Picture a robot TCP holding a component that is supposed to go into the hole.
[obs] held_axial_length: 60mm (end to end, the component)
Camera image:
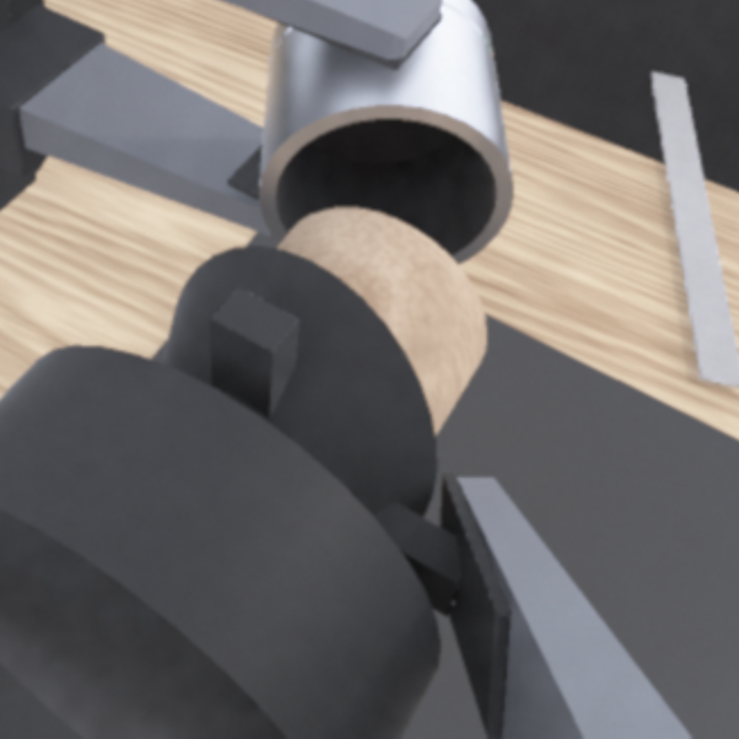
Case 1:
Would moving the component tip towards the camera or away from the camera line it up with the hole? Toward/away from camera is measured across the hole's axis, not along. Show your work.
Tip at [385, 293], hole at [384, 200]
Gap along the axis ≈ 12.6 mm
Pushed straight in, it lands at [383, 223]
Its miss has a component of 22.7 px away from the camera
Scale that way ≈ 4.98 px/mm
Offset = 22.7 / 4.98 = 4.6 mm
=> Towards

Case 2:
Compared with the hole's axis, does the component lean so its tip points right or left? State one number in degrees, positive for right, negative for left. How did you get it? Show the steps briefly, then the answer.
Tip at [385, 293]
50 mm back along its center line: [162, 602]
If it were straight, that would be at [400, 681]
The difference has a component of 237.4 px left
At about 9.74 px/mm, that's 237.4 / 9.74 = 24.4 mm
Its tail end leans asin(24.4 / 50) = 29° that way, so its tip points right
=> 29

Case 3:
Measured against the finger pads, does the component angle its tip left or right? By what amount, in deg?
Right, 33°

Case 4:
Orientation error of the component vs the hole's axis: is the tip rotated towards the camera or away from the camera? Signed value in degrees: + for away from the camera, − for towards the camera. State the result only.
4
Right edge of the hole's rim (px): [496, 196]
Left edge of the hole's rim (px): [275, 205]
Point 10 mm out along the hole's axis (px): [387, 255]
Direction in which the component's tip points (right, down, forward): [0.54, -0.59, 0.60]
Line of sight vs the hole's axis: 46°
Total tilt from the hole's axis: 29°
